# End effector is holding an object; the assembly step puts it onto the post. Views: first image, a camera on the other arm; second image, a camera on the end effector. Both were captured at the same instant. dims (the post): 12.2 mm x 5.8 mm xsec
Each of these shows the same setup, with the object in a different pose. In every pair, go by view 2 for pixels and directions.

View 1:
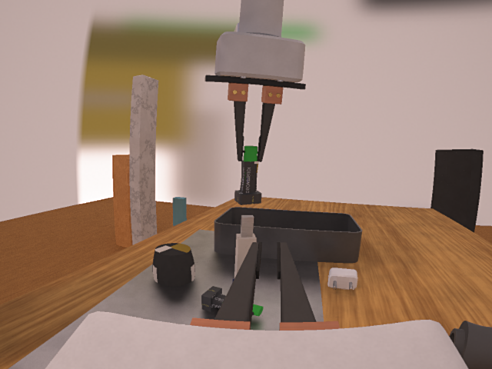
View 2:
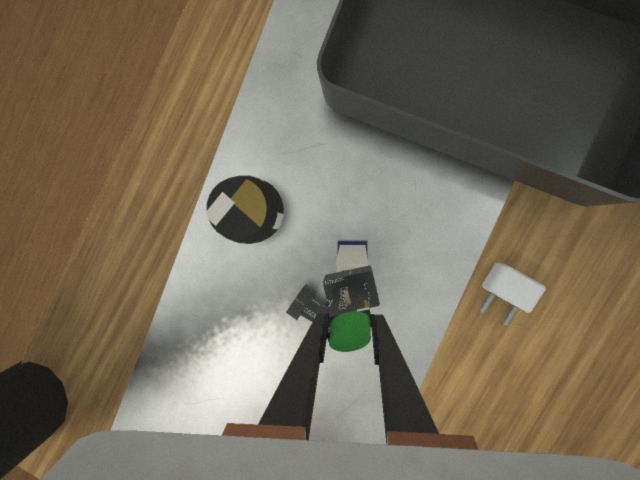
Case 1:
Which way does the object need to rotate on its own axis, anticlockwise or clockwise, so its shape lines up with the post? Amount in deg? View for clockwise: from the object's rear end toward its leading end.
13° clockwise
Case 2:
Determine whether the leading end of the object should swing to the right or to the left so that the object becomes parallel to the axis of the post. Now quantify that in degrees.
0°
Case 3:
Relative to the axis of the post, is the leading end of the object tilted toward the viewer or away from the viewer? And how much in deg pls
0°
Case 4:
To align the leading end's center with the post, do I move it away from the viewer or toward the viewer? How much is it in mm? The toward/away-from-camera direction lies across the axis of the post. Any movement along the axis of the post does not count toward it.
4.7 mm away
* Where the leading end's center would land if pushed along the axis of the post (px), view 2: [351, 277]
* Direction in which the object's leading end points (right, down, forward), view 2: [0.10, -0.18, 0.98]

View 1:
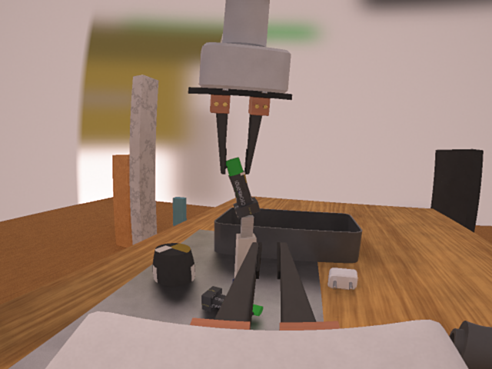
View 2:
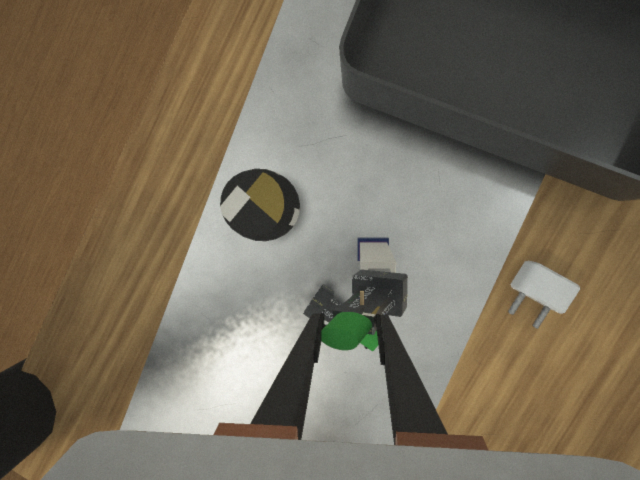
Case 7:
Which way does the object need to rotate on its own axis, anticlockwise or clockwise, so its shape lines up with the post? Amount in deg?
0°
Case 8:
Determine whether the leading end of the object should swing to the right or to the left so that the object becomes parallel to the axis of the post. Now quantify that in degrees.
19° left
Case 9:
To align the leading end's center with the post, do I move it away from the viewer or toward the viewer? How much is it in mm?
0.0 mm
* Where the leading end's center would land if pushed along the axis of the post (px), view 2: [381, 285]
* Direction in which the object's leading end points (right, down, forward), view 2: [0.42, -0.17, 0.89]
